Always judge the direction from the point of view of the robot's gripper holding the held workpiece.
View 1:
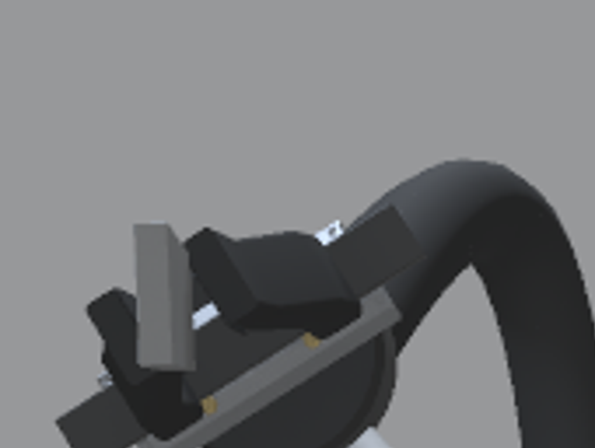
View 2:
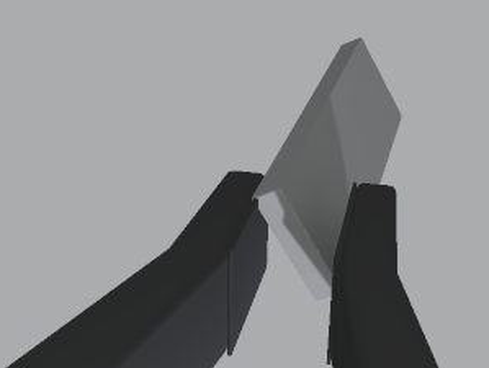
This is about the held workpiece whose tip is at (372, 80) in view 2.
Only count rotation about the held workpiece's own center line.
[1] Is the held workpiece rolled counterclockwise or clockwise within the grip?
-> Counterclockwise
